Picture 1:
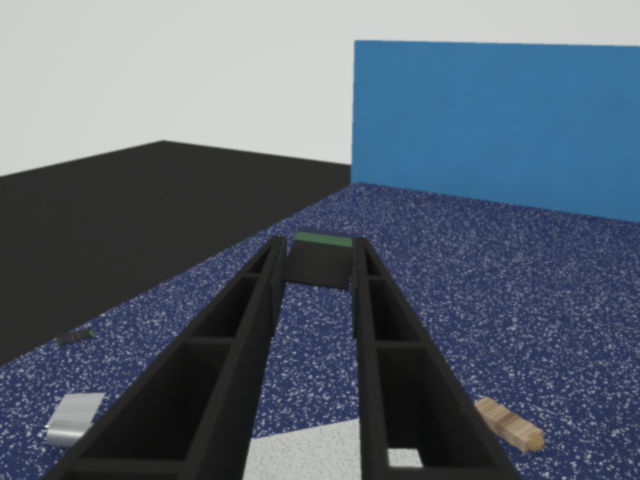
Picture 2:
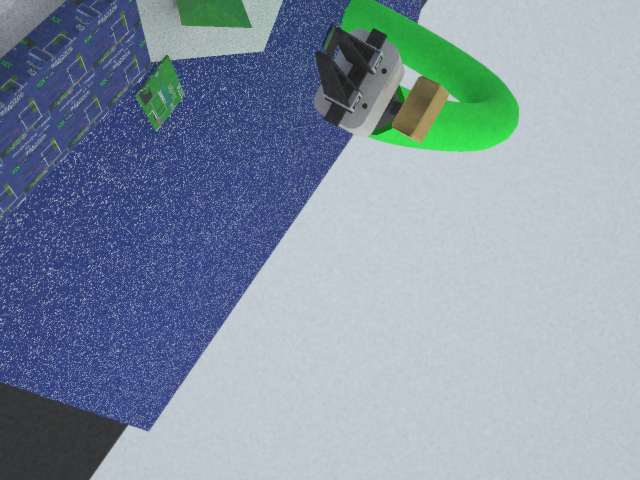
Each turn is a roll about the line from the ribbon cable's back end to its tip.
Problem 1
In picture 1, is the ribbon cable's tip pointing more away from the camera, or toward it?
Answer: away
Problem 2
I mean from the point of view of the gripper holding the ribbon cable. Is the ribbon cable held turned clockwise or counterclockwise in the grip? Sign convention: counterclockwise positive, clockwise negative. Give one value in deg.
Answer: -6
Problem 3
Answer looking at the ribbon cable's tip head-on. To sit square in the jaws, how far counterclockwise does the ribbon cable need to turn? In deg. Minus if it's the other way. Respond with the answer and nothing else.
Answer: -6
